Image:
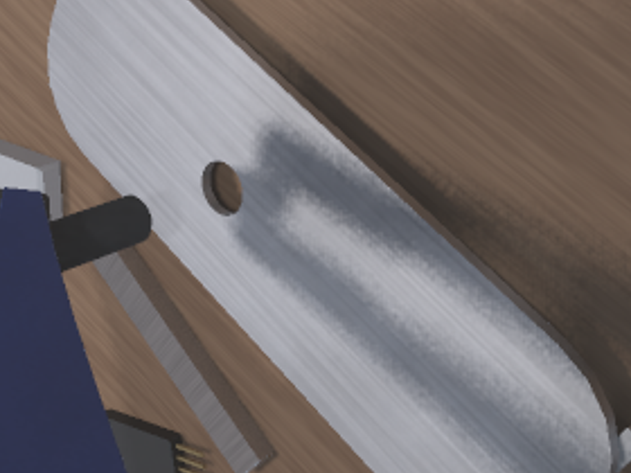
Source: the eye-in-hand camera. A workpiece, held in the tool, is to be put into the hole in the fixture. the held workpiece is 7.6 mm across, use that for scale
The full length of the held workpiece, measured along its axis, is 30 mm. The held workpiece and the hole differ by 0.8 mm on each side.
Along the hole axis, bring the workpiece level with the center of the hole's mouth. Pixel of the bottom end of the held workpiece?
(218, 188)
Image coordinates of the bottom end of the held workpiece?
(140, 216)
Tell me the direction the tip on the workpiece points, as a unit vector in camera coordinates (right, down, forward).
[0.76, -0.30, 0.57]
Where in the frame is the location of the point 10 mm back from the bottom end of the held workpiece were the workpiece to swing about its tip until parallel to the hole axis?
(90, 234)
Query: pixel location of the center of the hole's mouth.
(221, 188)
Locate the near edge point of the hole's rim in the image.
(240, 181)
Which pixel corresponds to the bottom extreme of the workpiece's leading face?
(145, 233)
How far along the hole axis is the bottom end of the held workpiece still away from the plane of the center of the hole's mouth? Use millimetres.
17.3 mm
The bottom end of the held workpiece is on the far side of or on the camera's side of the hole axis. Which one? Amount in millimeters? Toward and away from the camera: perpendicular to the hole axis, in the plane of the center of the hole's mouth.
far side, 0.8 mm
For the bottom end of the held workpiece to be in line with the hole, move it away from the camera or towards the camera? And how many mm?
towards, 0.8 mm
